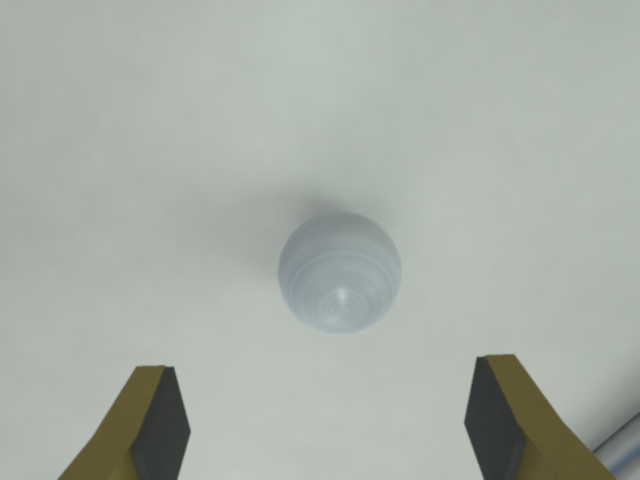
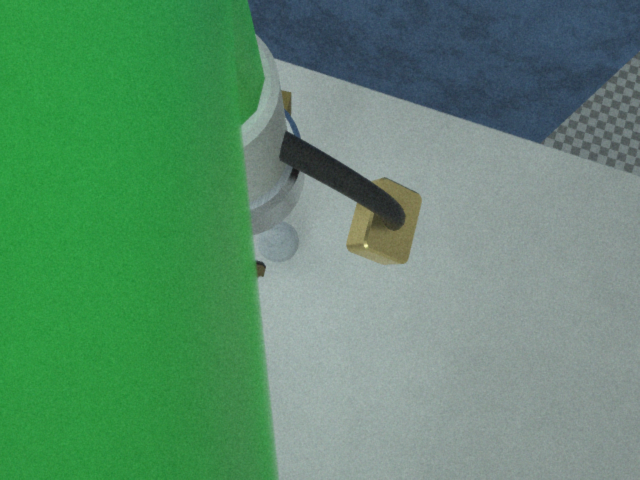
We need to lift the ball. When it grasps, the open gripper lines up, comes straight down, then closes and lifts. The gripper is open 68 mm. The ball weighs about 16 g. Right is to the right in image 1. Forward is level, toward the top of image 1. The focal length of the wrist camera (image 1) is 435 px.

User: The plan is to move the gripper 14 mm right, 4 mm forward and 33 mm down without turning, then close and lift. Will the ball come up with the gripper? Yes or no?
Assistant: Yes

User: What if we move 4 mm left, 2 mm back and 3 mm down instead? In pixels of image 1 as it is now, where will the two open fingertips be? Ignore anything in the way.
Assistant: [172, 394] and [448, 386]

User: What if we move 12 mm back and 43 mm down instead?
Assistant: [221, 321] and [423, 315]

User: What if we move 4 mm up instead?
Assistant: [179, 411] and [473, 402]

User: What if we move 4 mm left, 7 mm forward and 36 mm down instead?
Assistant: [198, 286] and [423, 279]

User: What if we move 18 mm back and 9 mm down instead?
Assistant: [202, 418] and [447, 410]
